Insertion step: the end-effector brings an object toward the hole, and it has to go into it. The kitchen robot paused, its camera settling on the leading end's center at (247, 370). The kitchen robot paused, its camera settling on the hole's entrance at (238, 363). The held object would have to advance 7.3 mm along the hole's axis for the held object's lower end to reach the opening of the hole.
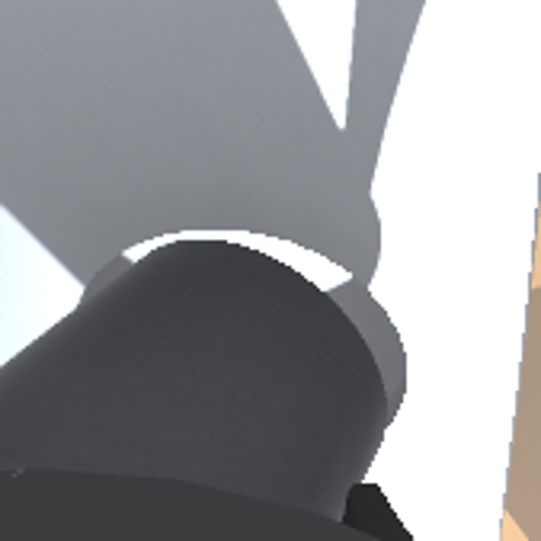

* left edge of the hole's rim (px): (72, 324)
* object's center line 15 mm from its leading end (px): (165, 467)
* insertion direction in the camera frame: [0.21, -0.77, 0.60]
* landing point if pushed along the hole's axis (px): (258, 319)
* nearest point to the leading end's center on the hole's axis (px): (225, 413)
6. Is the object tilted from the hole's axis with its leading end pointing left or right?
right
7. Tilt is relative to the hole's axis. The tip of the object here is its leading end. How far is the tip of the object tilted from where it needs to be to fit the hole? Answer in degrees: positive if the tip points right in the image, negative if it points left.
+20°
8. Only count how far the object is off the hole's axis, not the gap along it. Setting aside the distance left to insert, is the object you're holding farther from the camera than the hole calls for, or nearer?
Nearer
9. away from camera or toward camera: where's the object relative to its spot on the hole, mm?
toward camera, 6.8 mm
